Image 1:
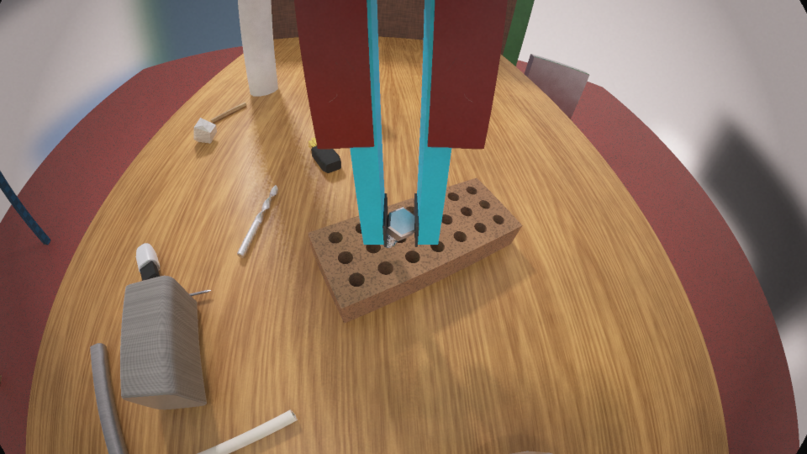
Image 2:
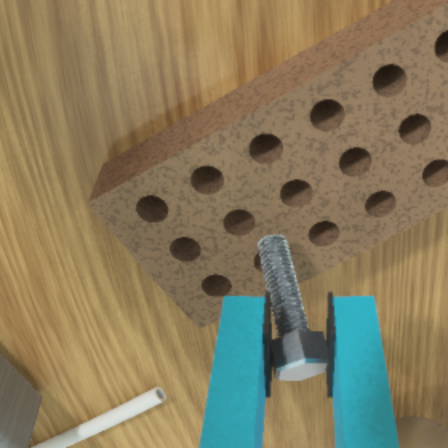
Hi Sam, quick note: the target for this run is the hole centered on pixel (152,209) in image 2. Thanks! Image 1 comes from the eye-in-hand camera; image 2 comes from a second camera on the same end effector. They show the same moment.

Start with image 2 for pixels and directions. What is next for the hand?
Tilt the held item's rear end 10 degrees to the left and 21 degrees toward the viewer, pivoting on its leading end. Shift the held item 32.1 mm to the left and 2.6 mm toward the viewer. Then push it straight in.
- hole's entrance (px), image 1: (335, 237)
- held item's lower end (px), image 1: (388, 241)
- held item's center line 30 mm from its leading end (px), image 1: (399, 225)
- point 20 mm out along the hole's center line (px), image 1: (332, 215)
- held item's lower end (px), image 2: (272, 241)
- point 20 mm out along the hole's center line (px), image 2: (142, 254)
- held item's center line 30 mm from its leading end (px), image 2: (296, 346)
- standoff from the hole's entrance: 7.8 mm
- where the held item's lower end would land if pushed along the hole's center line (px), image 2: (270, 224)
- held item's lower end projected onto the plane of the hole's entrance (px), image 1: (387, 249)
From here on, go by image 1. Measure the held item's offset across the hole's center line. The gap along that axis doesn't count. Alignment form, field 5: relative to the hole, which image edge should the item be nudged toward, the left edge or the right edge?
Left edge
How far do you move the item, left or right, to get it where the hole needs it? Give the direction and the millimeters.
30.8 mm left
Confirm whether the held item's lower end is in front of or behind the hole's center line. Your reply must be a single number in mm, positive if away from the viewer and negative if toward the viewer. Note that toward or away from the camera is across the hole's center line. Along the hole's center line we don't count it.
-9.4
